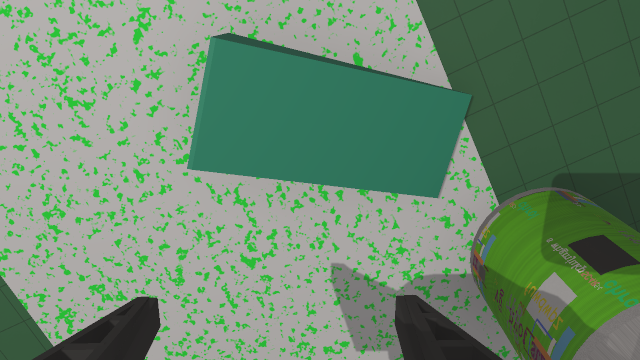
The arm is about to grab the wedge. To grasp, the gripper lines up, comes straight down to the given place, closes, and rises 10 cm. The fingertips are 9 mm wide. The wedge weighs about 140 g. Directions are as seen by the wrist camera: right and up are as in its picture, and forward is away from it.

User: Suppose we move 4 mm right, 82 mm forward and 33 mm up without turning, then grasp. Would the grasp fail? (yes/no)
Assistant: yes
